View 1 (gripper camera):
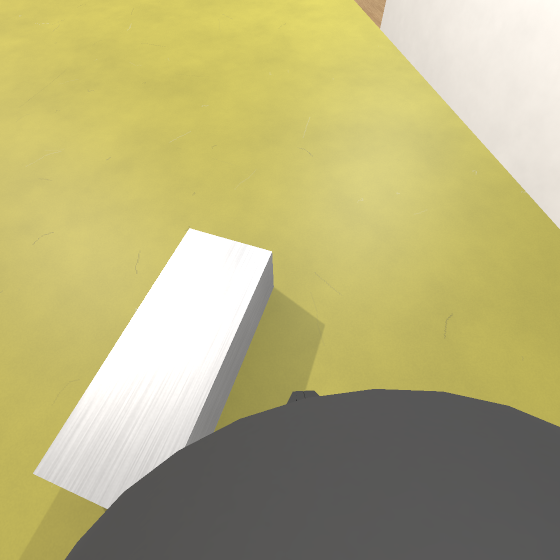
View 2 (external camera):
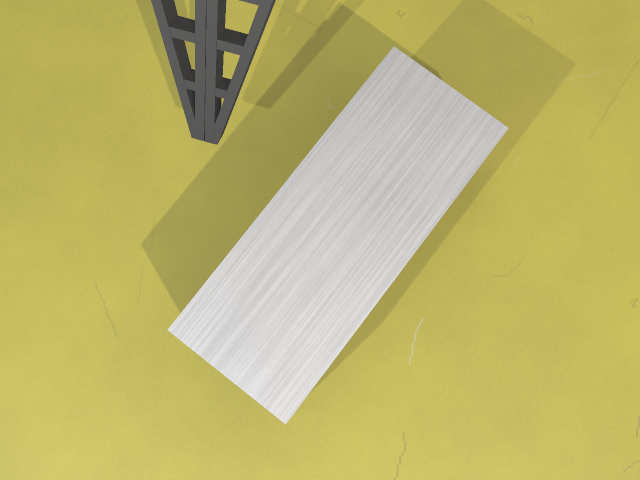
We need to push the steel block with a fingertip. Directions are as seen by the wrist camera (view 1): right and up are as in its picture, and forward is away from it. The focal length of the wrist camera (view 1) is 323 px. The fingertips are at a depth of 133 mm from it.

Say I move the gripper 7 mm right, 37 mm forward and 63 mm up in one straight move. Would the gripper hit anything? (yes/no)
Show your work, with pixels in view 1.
Path of the gripper's tip: (303, 397) to (311, 252)
Height above the table: 17 mm to 18 mm
Nothing is in the way.
Answer: no

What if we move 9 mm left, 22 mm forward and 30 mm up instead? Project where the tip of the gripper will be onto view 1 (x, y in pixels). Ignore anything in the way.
(281, 318)

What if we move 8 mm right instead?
(323, 397)

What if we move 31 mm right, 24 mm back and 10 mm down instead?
(401, 453)

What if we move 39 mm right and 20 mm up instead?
(398, 349)

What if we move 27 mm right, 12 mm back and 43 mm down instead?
(378, 522)
